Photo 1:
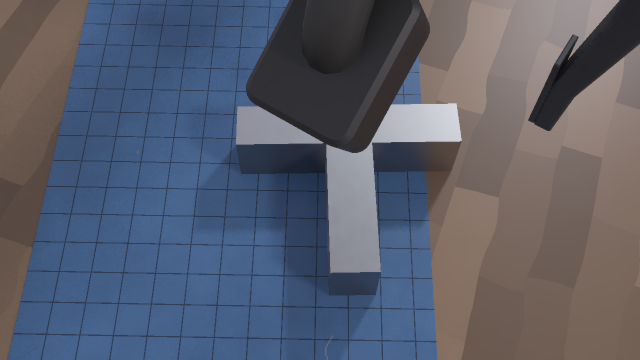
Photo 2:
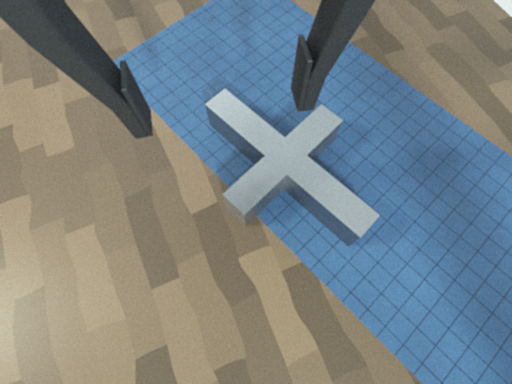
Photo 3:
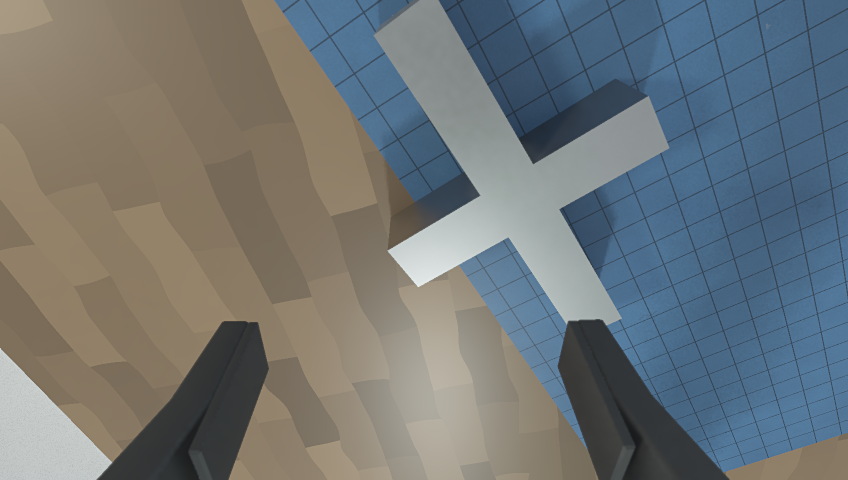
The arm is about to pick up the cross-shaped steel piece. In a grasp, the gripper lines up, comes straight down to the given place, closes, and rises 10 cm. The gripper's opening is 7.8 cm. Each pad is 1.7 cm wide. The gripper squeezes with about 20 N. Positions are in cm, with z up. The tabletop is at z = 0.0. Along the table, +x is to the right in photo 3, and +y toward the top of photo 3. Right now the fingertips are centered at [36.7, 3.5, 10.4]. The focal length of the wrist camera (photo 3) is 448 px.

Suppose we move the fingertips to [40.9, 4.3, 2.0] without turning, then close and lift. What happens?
It's held firmly, and lifts cleanly.
